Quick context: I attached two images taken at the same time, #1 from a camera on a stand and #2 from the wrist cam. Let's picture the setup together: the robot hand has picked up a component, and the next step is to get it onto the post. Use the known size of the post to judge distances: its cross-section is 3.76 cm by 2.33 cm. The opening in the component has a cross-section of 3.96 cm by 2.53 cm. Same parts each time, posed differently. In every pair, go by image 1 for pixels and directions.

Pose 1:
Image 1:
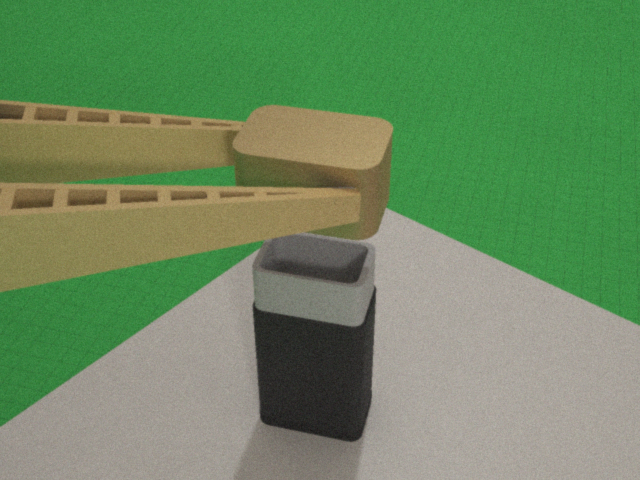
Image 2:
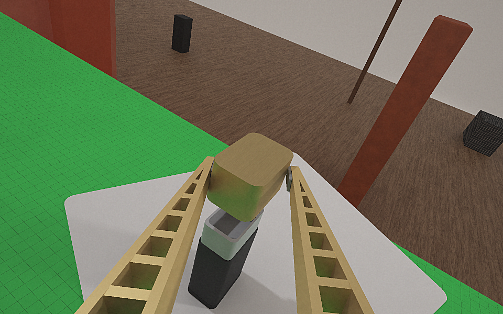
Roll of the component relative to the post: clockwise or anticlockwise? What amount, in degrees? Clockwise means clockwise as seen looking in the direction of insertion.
0°
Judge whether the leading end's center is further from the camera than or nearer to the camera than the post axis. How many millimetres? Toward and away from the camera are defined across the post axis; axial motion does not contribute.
nearer, 0.9 mm
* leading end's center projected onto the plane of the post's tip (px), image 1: (315, 258)
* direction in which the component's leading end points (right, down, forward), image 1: [0.00, 0.79, 0.61]

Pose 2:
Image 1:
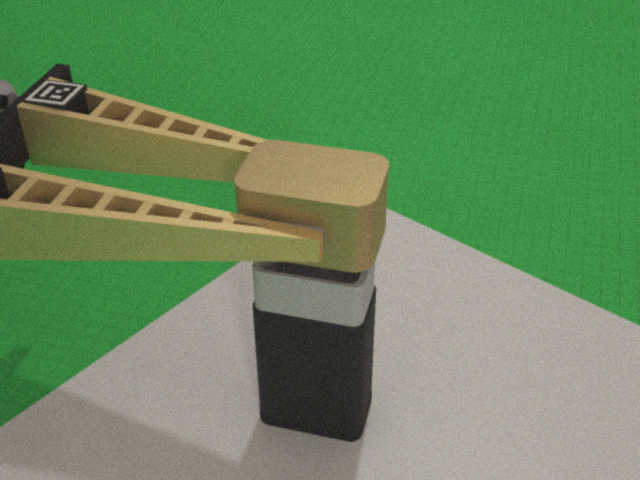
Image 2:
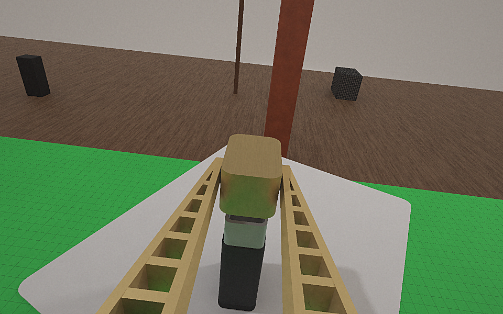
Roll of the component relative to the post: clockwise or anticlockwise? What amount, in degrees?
0°
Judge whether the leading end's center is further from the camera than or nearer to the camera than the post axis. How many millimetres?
further, 0.2 mm
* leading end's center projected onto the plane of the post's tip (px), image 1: (313, 256)
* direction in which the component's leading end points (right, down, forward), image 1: [0.00, 0.79, 0.61]

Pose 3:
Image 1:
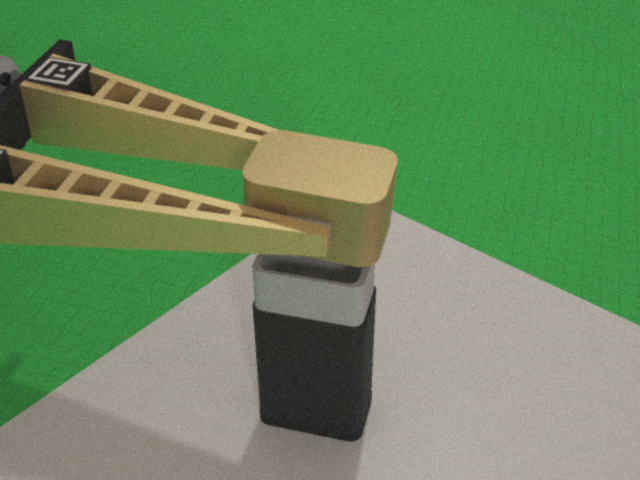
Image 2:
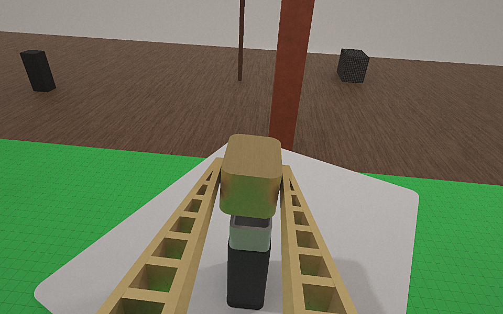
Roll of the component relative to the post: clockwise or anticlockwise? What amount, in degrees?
0°
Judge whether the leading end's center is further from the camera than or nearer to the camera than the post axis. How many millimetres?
further, 2.2 mm
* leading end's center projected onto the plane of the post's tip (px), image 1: (318, 252)
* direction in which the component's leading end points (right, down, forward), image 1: [-0.03, 0.76, 0.65]

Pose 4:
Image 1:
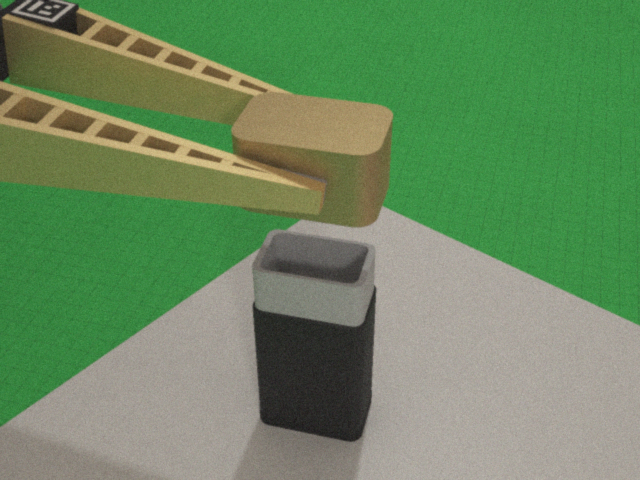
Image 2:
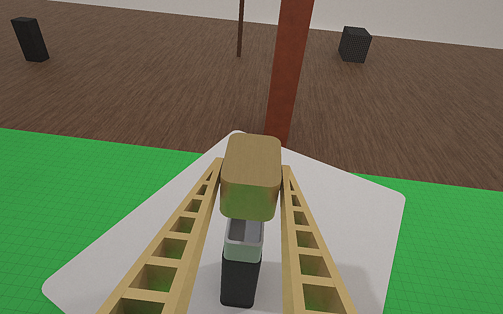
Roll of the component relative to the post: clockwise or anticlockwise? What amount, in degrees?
0°
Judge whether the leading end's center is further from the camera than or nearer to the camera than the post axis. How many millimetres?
0.0 mm
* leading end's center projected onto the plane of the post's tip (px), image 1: (314, 257)
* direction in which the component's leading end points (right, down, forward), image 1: [0.00, 0.79, 0.61]

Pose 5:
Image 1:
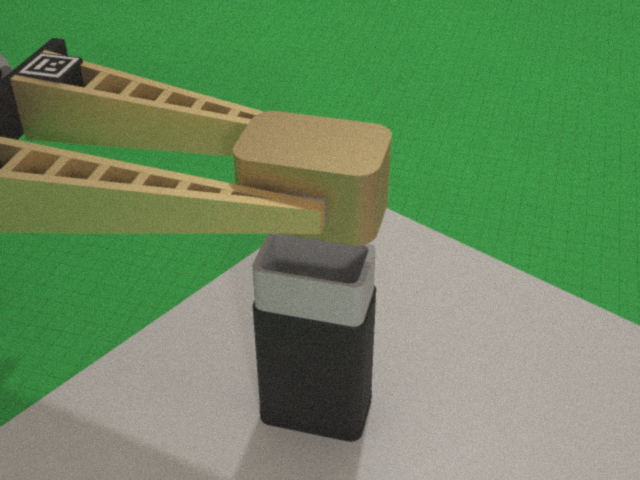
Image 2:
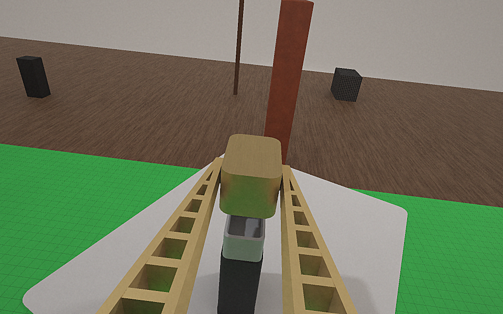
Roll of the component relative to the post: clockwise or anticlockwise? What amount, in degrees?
0°
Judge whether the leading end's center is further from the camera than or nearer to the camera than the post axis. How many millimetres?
0.0 mm
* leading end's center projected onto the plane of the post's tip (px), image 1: (314, 257)
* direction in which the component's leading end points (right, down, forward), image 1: [0.01, 0.79, 0.61]
